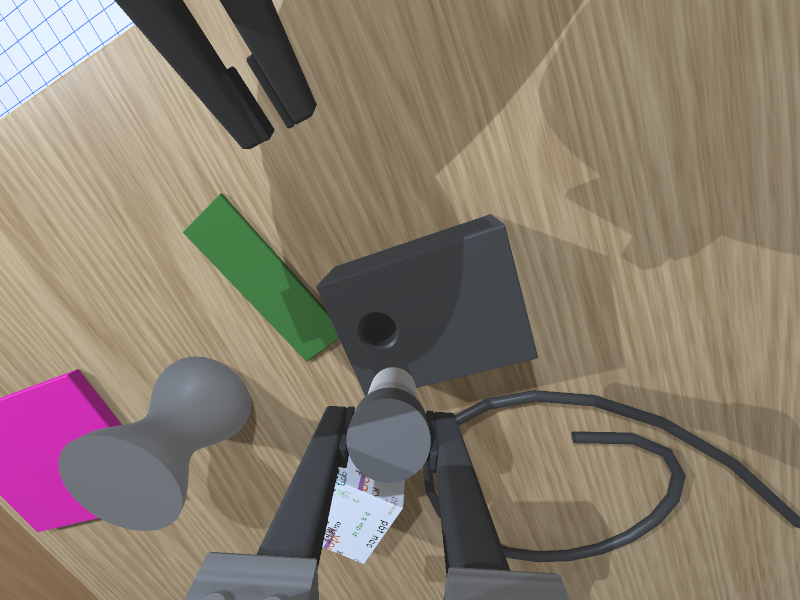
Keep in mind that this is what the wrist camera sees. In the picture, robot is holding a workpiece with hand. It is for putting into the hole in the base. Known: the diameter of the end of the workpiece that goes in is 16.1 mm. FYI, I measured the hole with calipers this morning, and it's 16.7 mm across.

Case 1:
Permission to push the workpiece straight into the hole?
No. Swing the workpiece's rear end 21 degrees further from the camera, pivoting on its tip. Move the workpiece 10.9 mm to the left and 3.5 mm nearer to the camera. Then guide it straight in.
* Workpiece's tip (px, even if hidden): (393, 389)
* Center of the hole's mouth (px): (378, 331)
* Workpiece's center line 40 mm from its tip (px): (389, 433)
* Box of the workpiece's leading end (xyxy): [373, 369, 413, 409]
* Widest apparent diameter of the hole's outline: 37 px
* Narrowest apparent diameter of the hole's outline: 33 px
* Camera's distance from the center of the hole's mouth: 15.4 cm
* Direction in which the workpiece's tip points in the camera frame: [0.03, 0.00, 1.00]
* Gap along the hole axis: 34.4 mm
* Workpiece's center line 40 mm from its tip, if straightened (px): (378, 486)
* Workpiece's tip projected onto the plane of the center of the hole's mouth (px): (400, 343)
